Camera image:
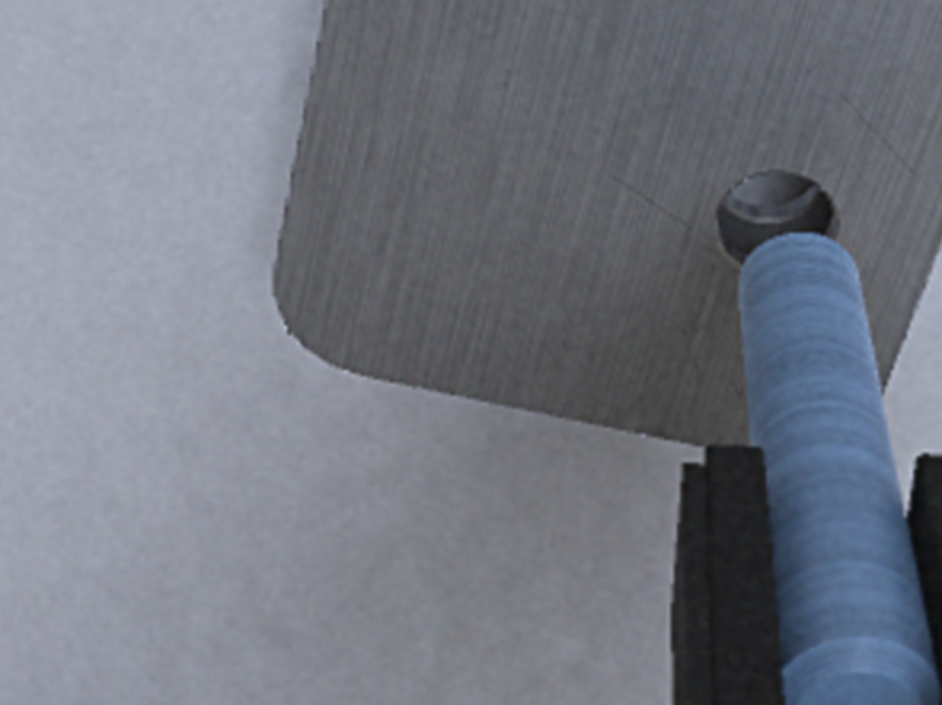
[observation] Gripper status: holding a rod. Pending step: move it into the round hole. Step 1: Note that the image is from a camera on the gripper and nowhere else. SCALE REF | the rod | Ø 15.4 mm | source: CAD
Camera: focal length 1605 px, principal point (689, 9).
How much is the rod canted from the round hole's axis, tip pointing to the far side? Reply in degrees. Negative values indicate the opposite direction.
-0.3

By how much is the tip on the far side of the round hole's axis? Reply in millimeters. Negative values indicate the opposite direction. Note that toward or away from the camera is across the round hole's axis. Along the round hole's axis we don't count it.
-8.0

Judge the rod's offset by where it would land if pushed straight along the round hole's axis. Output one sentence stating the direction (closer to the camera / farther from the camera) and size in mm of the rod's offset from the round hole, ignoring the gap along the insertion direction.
The rod is 8.0 mm closer to the camera.

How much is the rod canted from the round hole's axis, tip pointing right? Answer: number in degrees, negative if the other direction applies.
-0.1

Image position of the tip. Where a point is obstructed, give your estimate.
(797, 275)

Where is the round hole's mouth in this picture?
(776, 225)

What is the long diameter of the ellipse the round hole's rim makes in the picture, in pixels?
117 px

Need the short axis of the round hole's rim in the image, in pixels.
100 px

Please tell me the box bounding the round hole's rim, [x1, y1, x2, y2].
[717, 175, 834, 275]

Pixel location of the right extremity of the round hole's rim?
(834, 218)

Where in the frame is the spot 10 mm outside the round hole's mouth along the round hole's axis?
(780, 263)

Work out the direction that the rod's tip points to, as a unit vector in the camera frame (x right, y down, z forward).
[-0.01, -0.41, 0.91]

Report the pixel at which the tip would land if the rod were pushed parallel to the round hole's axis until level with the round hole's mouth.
(784, 176)

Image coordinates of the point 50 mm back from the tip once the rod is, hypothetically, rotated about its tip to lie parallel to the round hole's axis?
(834, 552)
